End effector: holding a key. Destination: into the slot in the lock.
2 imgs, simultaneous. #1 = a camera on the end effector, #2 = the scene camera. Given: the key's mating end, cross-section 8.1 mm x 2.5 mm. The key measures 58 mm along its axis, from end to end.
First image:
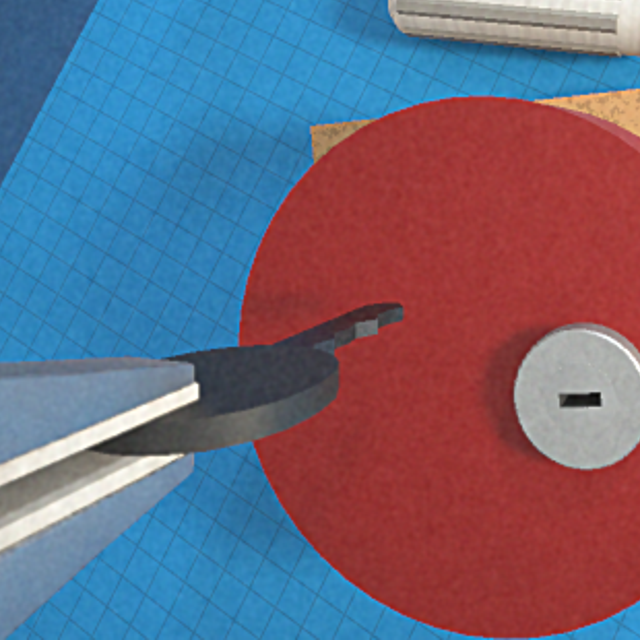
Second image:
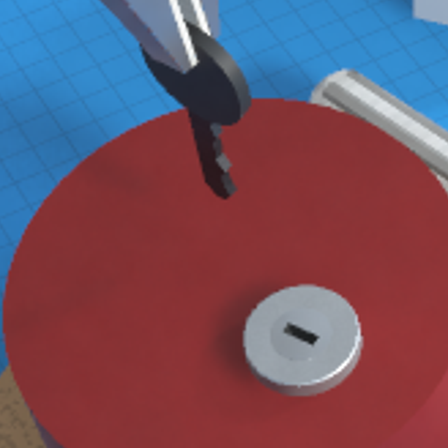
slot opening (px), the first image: (580, 400)
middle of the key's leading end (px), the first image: (393, 309)
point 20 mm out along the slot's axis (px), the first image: (551, 447)
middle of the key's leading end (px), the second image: (223, 193)
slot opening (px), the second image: (300, 334)
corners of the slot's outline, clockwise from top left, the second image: (288, 322), (319, 336), (313, 345), (282, 331)
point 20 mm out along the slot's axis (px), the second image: (289, 285)
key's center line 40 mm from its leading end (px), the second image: (197, 82)
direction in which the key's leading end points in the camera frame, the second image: [0.10, 0.43, 0.89]
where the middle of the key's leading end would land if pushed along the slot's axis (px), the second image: (228, 212)
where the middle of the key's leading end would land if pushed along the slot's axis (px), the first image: (411, 299)
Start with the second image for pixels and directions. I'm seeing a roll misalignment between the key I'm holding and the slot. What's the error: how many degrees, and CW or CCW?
6° CW
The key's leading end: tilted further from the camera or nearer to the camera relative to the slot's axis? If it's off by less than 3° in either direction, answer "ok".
ok
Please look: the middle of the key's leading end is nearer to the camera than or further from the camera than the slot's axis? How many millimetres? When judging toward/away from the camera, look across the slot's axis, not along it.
further, 37.7 mm
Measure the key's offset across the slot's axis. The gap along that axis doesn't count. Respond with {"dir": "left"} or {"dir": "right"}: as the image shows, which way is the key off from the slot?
{"dir": "left"}
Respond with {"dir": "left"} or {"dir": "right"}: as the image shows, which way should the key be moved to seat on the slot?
{"dir": "right"}
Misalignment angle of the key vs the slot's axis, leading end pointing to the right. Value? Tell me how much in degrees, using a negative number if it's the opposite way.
-1
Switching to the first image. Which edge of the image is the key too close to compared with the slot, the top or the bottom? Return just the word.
top
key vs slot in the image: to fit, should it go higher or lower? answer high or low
low
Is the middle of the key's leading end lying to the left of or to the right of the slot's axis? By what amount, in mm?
left, 34.6 mm
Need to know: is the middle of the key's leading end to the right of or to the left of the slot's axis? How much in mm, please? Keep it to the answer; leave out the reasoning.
left, 34.6 mm
